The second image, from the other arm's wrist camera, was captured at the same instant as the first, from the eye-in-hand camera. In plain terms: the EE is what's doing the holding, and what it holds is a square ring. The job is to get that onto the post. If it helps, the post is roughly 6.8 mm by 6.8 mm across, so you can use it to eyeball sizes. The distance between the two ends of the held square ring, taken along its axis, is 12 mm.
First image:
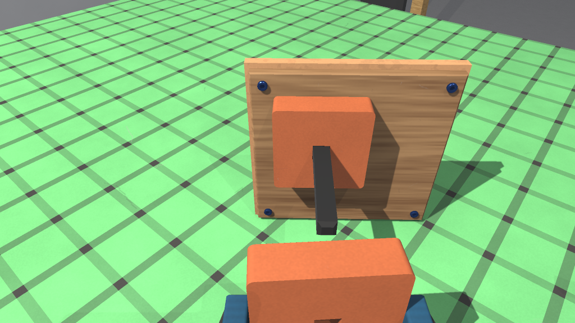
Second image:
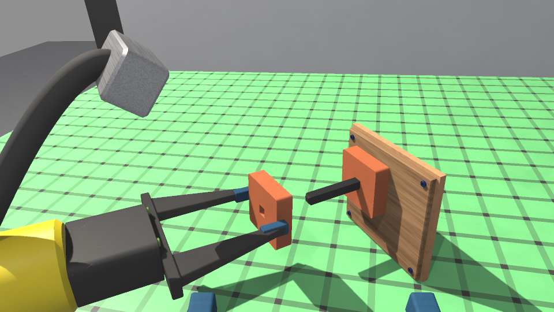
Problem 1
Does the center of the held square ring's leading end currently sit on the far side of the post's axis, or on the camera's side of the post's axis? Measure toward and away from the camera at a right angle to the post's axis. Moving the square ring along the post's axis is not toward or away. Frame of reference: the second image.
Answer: Far side
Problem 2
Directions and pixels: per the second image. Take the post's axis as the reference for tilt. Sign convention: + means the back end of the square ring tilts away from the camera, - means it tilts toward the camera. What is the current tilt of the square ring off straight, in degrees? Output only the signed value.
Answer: -6.1
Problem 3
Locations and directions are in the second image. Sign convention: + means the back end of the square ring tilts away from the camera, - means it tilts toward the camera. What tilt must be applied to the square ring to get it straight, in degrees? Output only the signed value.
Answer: +6.1
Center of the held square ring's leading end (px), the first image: [321, 289]
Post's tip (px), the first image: [327, 231]
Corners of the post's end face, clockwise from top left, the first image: [321, 227], [333, 227], [332, 235], [321, 235]
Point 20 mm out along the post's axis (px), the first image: [331, 283]
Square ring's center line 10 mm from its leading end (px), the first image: [326, 320]
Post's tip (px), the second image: [306, 199]
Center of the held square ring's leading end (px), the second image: [277, 206]
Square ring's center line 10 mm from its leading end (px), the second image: [264, 210]
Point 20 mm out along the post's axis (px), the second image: [281, 207]
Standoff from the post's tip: 22 mm
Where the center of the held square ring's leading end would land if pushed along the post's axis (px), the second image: [304, 197]
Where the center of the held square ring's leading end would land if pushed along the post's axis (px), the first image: [318, 230]
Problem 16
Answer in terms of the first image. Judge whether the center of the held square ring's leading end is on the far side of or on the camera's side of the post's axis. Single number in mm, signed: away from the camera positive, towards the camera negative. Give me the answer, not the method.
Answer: 0
